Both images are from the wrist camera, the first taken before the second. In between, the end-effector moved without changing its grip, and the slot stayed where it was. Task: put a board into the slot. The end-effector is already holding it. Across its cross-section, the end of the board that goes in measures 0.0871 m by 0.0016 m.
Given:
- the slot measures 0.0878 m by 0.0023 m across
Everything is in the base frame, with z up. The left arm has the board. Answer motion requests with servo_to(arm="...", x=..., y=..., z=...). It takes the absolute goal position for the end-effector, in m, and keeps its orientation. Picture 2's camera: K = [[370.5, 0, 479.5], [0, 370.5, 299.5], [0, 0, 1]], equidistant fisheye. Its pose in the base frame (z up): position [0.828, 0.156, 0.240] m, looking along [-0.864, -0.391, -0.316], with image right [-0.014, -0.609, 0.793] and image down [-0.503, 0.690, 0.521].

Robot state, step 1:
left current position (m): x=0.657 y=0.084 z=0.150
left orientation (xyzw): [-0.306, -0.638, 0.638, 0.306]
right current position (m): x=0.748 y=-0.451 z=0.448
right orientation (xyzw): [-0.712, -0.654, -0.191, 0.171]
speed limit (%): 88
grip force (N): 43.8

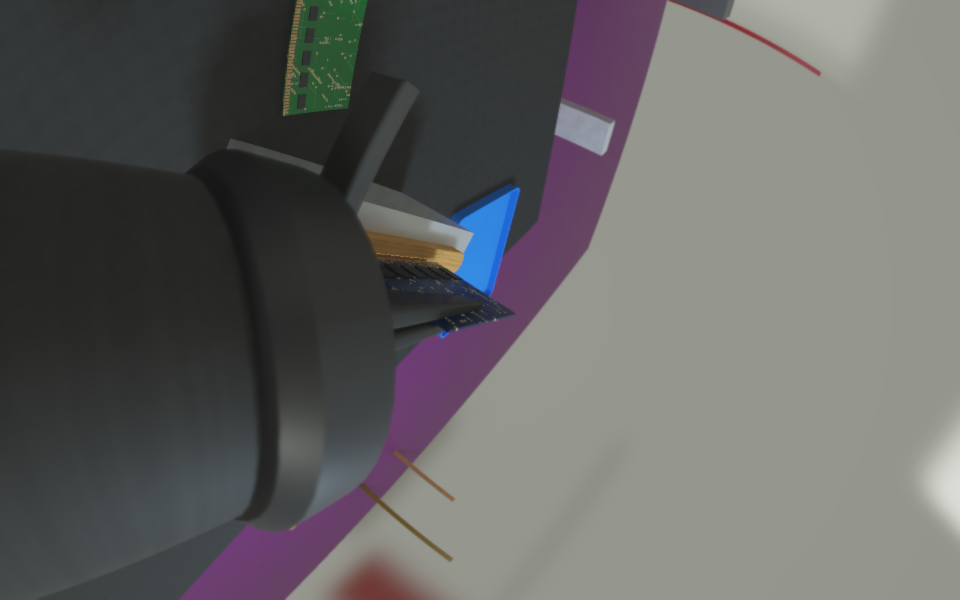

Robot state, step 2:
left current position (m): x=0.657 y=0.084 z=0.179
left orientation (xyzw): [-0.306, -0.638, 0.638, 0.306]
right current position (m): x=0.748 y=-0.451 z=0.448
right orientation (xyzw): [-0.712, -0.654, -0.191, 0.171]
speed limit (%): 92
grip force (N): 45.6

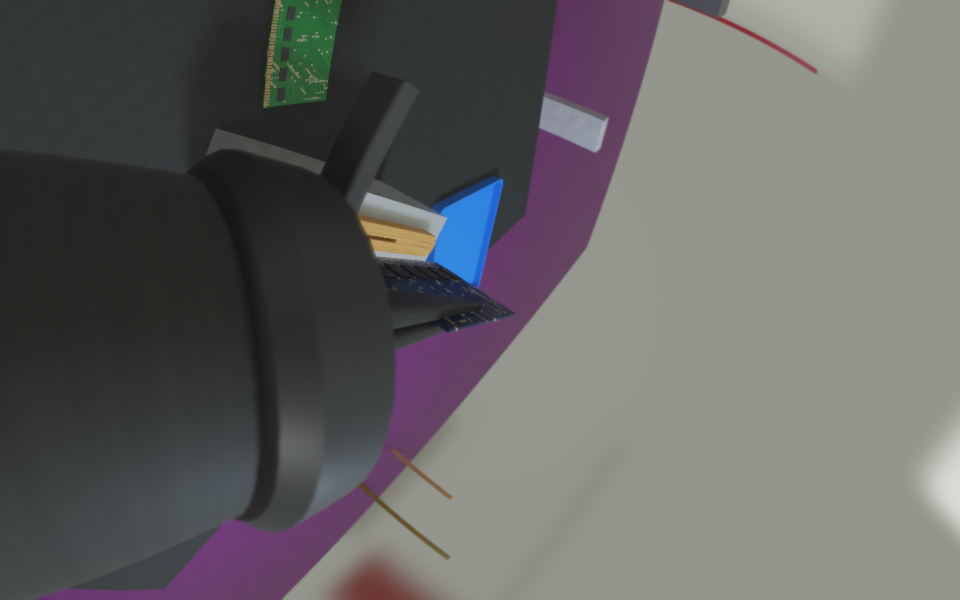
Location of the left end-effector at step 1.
x=0.657 y=0.084 z=0.150
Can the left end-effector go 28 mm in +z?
servo_to(arm="left", x=0.657, y=0.084, z=0.207)
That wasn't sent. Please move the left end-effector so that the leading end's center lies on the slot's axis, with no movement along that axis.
servo_to(arm="left", x=0.664, y=0.089, z=0.179)
